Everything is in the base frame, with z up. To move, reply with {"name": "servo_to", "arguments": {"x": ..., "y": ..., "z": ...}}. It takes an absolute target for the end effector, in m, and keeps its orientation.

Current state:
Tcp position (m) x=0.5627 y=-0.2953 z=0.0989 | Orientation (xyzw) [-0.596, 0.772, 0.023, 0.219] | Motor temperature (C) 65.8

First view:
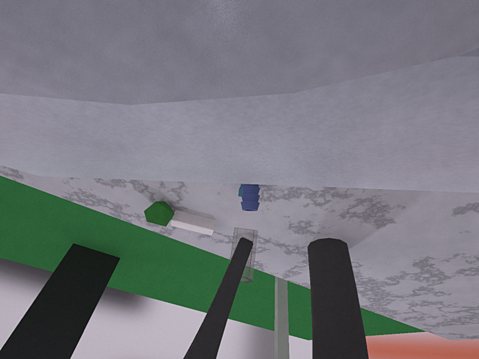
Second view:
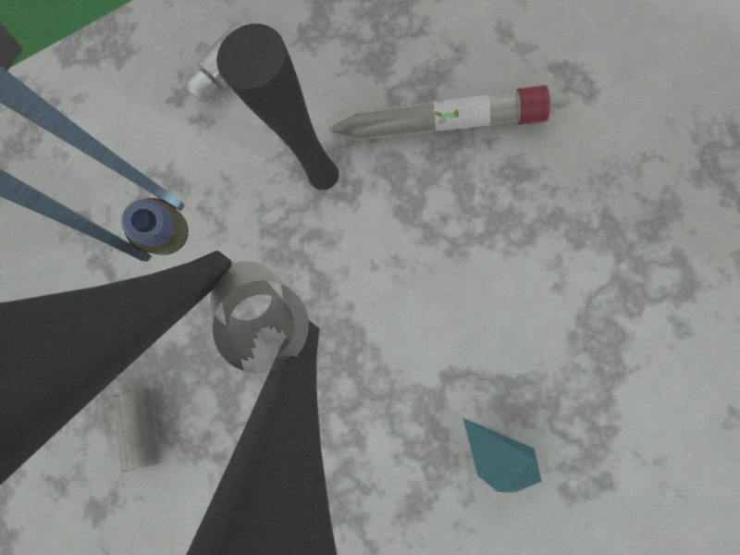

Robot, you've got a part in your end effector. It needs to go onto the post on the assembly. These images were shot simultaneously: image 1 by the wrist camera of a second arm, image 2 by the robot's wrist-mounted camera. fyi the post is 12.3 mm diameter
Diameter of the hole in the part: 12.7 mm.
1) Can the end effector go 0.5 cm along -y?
{"name": "servo_to", "arguments": {"x": 0.5627, "y": -0.3003, "z": 0.0989}}
